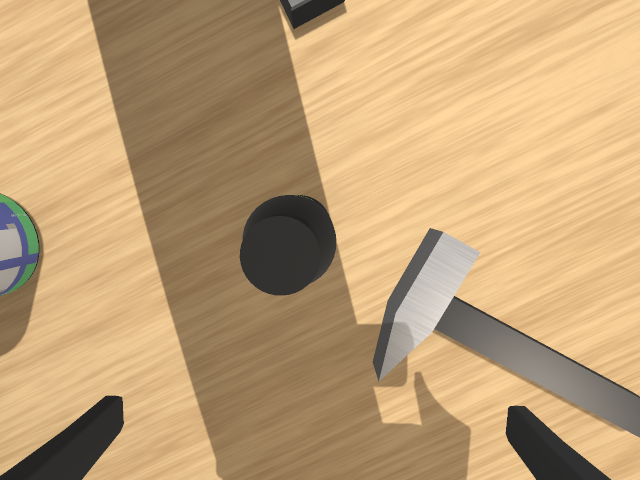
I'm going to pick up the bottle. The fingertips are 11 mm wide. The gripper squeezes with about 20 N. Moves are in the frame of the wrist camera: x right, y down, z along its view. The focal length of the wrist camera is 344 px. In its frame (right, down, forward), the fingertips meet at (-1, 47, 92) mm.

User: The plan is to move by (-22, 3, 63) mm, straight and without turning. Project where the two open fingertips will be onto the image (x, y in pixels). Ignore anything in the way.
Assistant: (153, 348) and (381, 354)

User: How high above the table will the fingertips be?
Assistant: 89 mm

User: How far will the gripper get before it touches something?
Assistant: All the way
